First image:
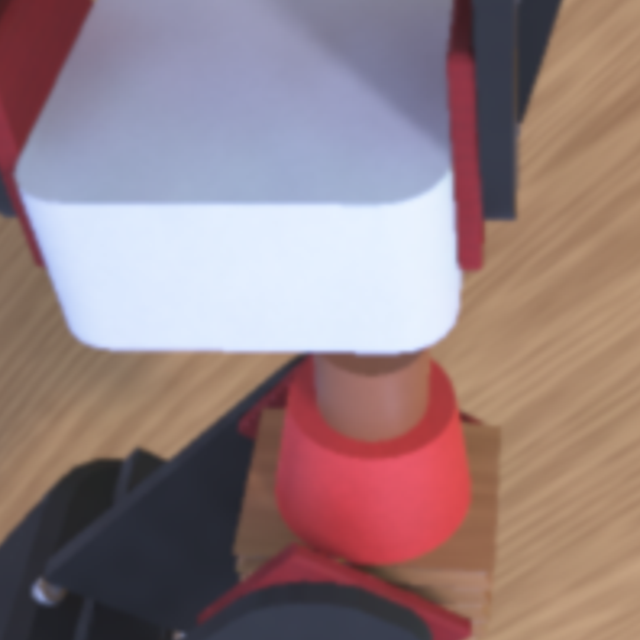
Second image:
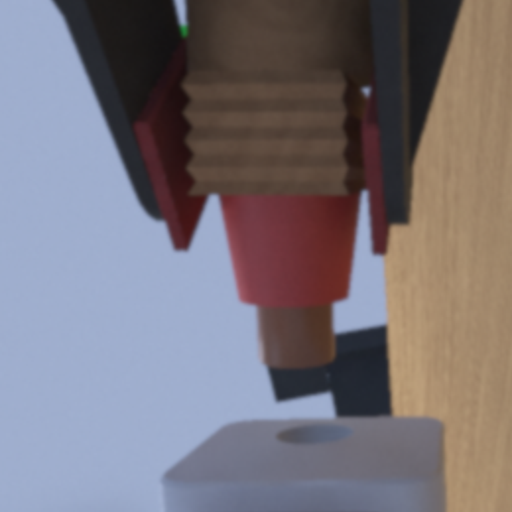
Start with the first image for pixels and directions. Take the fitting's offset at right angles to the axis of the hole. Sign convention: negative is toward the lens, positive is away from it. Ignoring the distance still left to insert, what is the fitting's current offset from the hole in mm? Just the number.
-3

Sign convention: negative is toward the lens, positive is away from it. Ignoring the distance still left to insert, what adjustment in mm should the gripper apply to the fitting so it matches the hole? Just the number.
3

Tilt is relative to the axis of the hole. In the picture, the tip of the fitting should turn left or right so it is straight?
left

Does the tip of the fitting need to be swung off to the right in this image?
No.

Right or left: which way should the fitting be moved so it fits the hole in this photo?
left

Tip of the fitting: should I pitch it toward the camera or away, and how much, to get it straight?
Away, 3°
